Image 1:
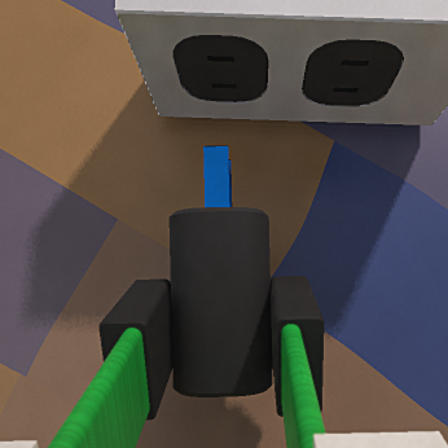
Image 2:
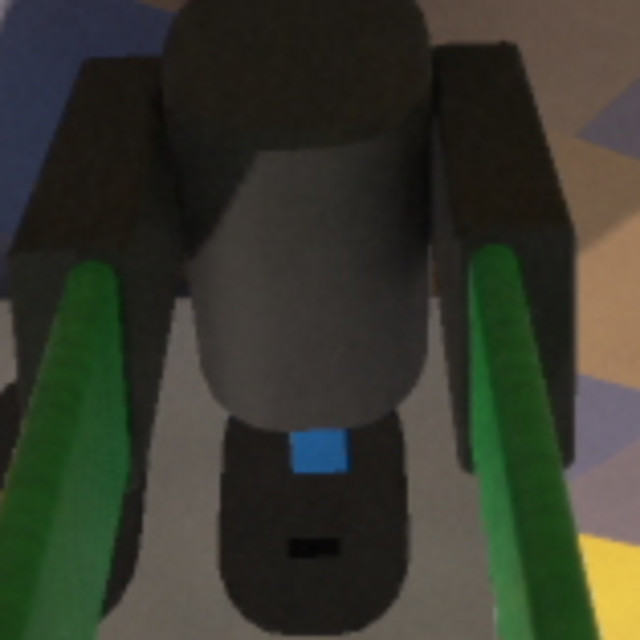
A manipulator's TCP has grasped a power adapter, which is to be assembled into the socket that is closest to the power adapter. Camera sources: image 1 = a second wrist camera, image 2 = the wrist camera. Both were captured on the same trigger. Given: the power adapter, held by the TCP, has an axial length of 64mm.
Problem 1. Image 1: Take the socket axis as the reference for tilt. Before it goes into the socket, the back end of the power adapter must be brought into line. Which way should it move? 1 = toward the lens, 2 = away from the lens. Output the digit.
1

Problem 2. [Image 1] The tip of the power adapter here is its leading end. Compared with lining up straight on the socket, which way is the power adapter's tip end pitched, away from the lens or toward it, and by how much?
Toward the lens, 7°

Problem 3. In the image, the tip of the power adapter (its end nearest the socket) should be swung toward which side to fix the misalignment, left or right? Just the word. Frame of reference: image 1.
right

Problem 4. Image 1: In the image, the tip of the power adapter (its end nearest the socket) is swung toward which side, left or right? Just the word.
left
